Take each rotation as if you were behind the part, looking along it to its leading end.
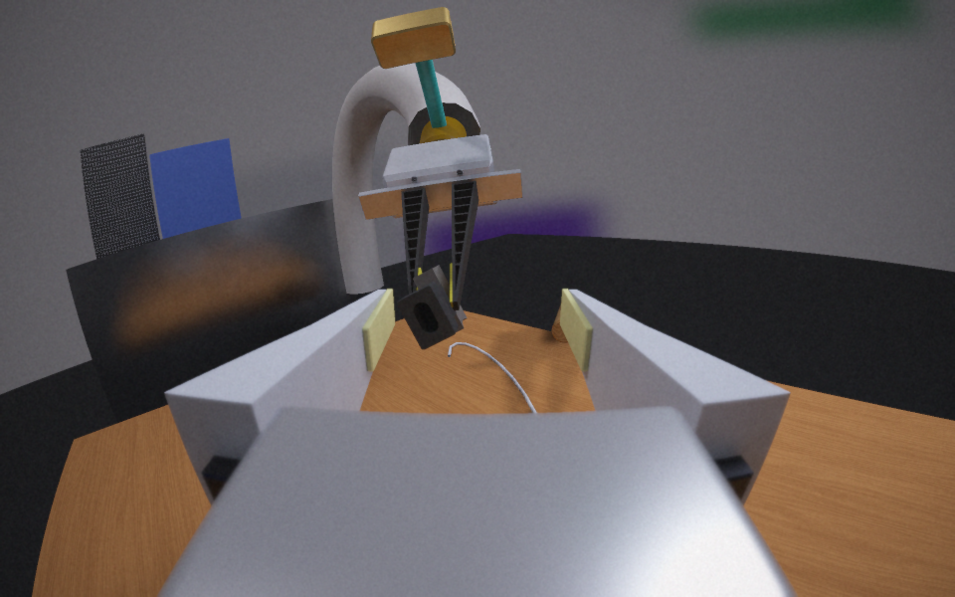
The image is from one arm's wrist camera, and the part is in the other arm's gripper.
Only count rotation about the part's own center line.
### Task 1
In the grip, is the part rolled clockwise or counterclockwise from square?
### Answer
Clockwise
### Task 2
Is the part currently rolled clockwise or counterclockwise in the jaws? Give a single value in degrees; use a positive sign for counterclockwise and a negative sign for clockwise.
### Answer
-20
